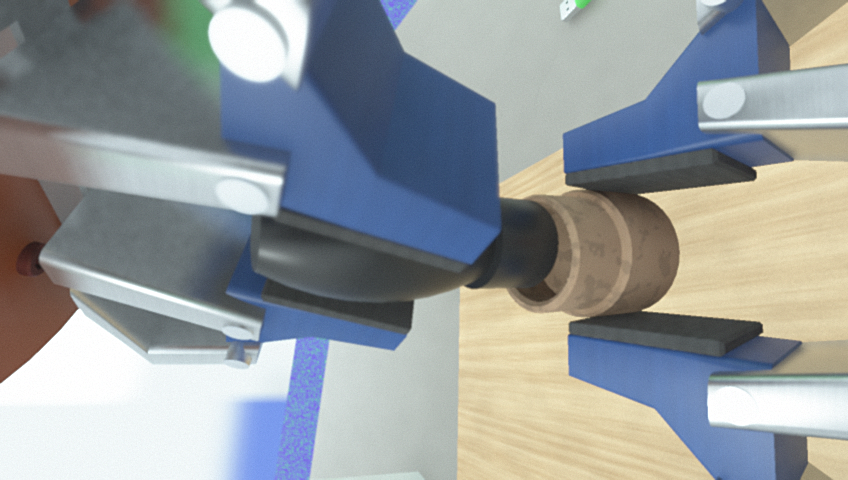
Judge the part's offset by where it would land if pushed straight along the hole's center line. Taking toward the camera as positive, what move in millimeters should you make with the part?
0.7 mm
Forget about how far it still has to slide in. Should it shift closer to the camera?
Yes
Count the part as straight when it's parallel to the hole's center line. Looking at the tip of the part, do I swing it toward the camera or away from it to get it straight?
Toward
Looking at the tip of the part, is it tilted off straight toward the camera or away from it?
Away
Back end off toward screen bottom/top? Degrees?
Toward screen top, 2°
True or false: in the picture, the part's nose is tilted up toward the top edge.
False
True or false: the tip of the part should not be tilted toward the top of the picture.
False
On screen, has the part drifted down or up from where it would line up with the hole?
Up
